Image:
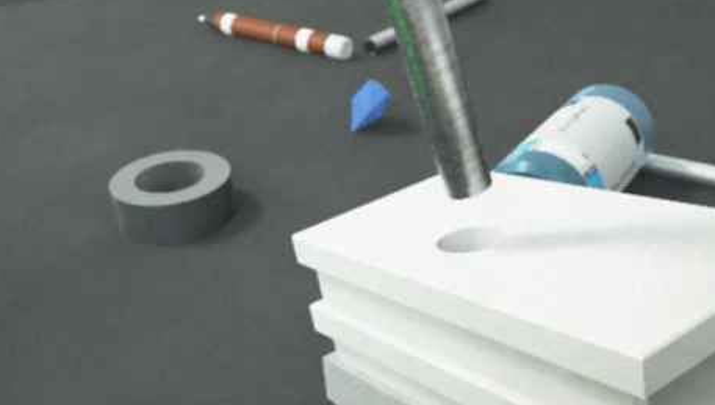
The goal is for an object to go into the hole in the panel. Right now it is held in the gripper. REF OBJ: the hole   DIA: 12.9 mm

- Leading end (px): (469, 187)
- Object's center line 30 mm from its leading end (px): (417, 13)
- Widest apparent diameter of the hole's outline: 71 px
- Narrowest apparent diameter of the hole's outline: 25 px
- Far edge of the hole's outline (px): (468, 227)
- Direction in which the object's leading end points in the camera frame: [0.33, 0.78, 0.53]
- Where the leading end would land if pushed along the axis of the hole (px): (478, 249)
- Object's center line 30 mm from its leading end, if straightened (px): (442, 2)
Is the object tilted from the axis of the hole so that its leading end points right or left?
Right
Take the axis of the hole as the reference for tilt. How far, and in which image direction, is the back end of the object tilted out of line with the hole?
8° to the left
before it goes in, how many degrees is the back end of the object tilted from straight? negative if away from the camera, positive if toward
+7°
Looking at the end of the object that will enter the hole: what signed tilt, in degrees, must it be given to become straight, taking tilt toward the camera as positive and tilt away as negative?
7°
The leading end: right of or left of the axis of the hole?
Right
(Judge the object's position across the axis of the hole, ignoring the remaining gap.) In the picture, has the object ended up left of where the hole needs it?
No
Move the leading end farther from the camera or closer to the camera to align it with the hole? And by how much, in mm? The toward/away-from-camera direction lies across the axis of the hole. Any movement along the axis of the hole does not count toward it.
Farther, 5.4 mm
